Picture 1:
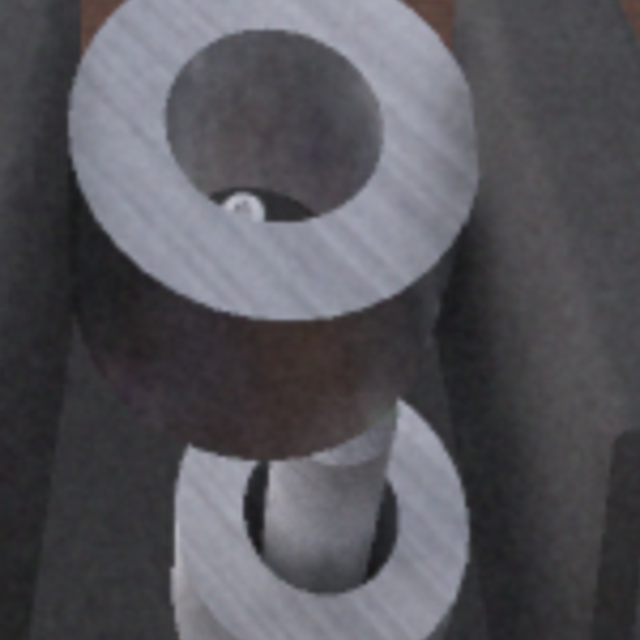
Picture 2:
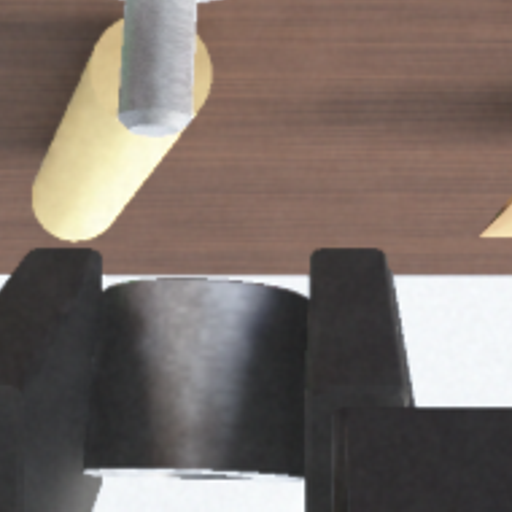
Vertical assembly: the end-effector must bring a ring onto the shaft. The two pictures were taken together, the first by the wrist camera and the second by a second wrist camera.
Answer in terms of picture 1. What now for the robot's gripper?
Shift the ring 6.3 mm right and 2.2 mm away from the camera. Then guide it straight on.
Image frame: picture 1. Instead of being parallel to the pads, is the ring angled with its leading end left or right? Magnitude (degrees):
left, 2°
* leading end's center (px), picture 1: (252, 275)
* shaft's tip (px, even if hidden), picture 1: (339, 395)
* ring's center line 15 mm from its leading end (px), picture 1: (271, 141)
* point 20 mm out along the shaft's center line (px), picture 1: (363, 240)
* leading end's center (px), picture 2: (206, 296)
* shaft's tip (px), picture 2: (154, 131)
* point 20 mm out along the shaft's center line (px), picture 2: (143, 321)
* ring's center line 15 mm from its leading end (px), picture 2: (196, 454)
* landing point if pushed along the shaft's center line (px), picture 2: (212, 127)
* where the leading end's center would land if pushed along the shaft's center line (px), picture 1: (242, 410)
